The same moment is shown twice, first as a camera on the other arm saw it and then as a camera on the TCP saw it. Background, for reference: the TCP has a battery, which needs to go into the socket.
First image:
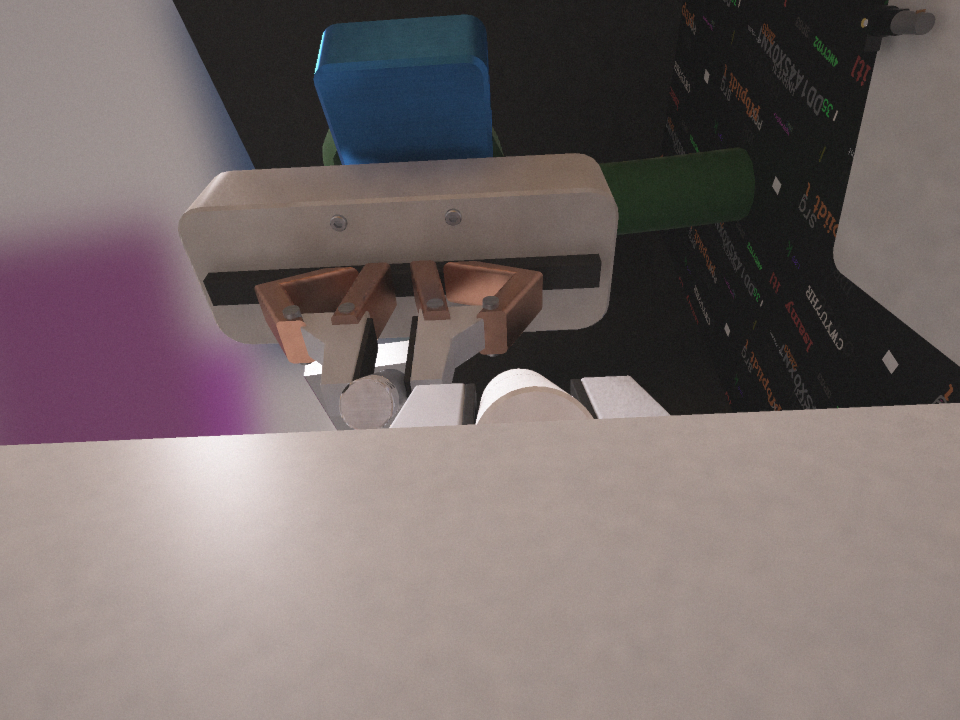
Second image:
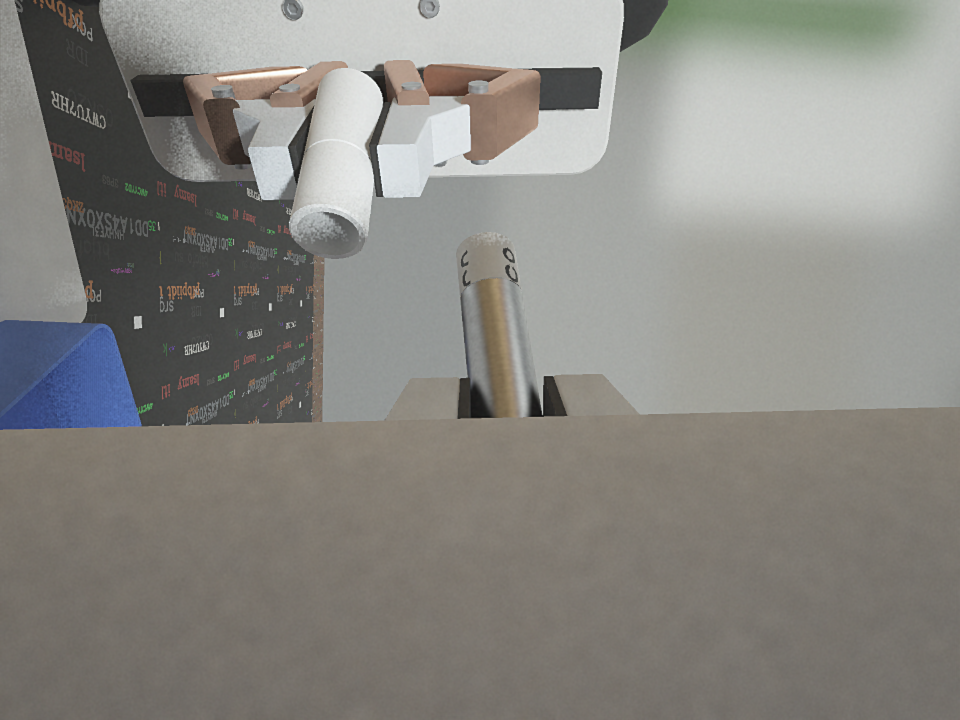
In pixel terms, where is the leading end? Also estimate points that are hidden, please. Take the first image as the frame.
(366, 405)

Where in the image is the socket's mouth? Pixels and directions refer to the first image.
(519, 407)

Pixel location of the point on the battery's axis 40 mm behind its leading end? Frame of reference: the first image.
(389, 389)

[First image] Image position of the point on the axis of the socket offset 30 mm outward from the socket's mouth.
(513, 393)

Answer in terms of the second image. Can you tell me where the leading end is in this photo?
(485, 251)

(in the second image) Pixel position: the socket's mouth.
(328, 234)

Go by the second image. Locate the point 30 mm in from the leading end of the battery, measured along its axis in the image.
(504, 400)

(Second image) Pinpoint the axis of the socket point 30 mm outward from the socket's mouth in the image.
(305, 374)

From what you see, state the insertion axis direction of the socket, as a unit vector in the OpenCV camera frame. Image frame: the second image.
[-0.03, -0.85, 0.53]

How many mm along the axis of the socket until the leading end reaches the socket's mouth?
6.1 mm

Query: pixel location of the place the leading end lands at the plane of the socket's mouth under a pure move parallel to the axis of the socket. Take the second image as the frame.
(484, 226)

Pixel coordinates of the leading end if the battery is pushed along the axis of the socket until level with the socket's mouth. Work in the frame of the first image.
(358, 409)

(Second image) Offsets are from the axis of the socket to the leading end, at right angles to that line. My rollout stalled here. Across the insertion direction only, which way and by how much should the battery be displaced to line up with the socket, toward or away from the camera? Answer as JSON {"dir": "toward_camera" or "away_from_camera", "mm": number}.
{"dir": "away_from_camera", "mm": 5.8}

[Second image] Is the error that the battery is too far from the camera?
No
